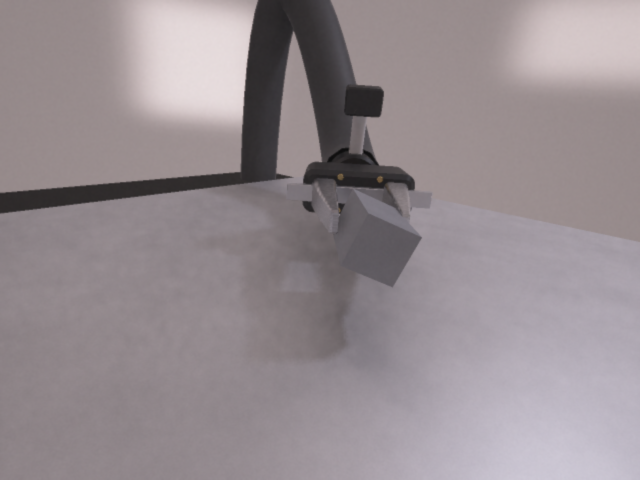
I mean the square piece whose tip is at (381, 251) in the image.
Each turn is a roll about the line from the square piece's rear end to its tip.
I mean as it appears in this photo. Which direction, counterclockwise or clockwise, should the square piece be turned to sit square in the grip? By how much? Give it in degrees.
counterclockwise, 21.8°
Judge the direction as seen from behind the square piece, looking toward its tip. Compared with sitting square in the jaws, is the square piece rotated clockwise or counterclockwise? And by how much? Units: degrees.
counterclockwise, 21.8°
